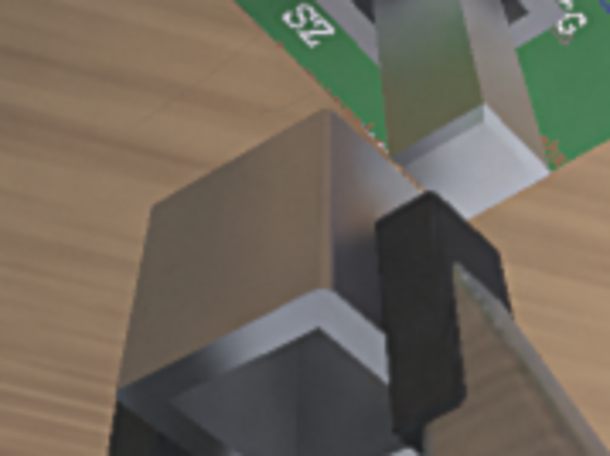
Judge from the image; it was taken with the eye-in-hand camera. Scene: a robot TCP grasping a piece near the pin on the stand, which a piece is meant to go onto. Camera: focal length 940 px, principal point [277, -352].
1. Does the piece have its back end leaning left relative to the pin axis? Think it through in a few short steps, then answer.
Leading end at [311, 224]
10 mm back along its center line: [308, 328]
If it were straight, that would be at [312, 325]
The difference has a component of 4.6 px left
At about 11.02 px/mm, that's 4.6 / 11.02 = 0.4 mm
Its back end leans asin(0.4 / 10) = 2° that way, so its leading end points right
Answer: Yes
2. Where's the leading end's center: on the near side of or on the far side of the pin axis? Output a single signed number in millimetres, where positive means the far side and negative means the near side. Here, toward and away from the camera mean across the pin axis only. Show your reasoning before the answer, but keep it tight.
Leading end at [311, 224], pin at [471, 173]
Gap along the axis ≈ 3.0 mm
Pushed straight on, it lands at [310, 197]
Its miss has a component of 12.7 px to the far side
Scale that way ≈ 7.21 px/mm
Offset = 12.7 / 7.21 = 1.8 mm
Answer: 1.8
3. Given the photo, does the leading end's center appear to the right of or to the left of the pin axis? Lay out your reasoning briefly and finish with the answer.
Leading end at [311, 224], pin at [471, 173]
Gap along the axis ≈ 3.0 mm
Pushed straight on, it lands at [310, 197]
Its miss has a component of 162.8 px left
Scale that way ≈ 9.79 px/mm
Offset = 162.8 / 9.79 = 16.6 mm
Answer: Left
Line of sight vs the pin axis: 50°
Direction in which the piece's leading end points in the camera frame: [0.06, -0.38, 0.92]
